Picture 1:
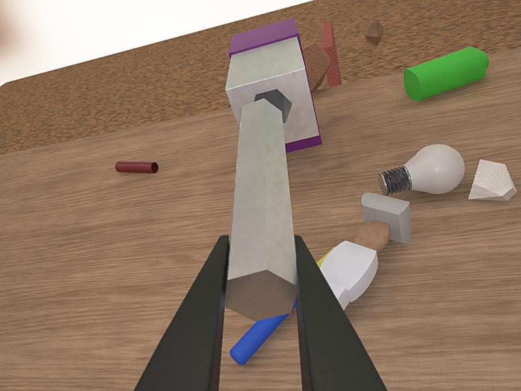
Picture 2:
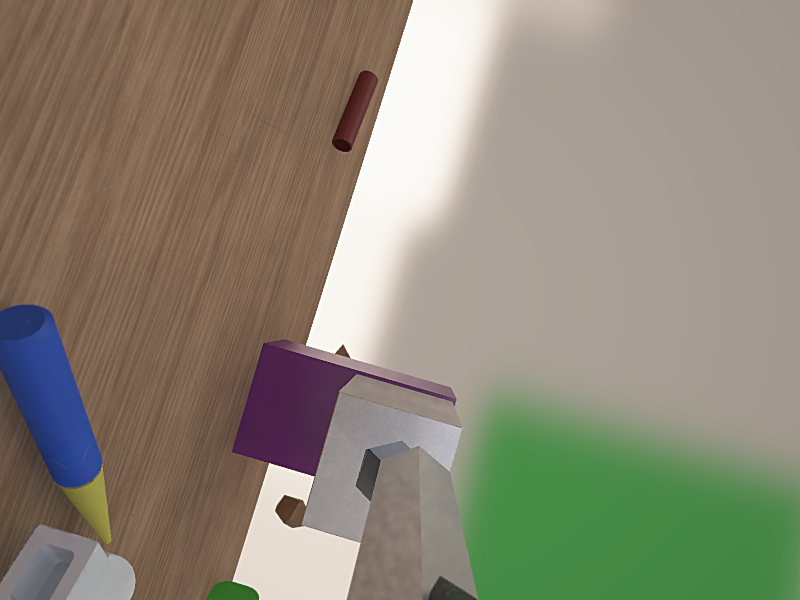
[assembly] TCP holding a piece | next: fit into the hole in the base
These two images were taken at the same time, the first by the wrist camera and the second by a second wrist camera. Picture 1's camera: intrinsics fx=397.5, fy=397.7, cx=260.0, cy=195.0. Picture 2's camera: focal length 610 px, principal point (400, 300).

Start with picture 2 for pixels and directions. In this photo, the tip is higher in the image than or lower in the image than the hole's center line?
Higher
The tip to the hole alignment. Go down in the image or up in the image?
Down
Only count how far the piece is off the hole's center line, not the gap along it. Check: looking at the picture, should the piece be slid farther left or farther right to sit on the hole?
Farther left
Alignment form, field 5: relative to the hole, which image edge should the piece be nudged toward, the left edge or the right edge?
Left edge
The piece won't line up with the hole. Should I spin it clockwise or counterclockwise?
Spin it 6° clockwise.
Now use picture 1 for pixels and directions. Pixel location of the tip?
(260, 119)
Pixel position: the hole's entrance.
(271, 108)
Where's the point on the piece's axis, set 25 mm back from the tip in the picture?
(260, 144)
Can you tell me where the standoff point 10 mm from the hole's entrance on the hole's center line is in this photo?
(271, 116)
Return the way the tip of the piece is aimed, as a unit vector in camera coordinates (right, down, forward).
[0.00, -0.60, 0.80]
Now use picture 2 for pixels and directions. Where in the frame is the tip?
(412, 485)
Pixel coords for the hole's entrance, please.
(391, 476)
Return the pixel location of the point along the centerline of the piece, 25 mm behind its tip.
(411, 515)
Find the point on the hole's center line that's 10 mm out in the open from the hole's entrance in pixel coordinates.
(390, 485)
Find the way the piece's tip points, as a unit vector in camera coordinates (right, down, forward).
[0.03, 0.03, 1.00]
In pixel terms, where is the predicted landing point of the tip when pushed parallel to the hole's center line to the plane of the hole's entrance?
(412, 467)
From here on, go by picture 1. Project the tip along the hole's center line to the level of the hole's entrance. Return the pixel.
(260, 102)
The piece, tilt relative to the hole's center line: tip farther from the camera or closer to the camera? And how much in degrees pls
0 degrees
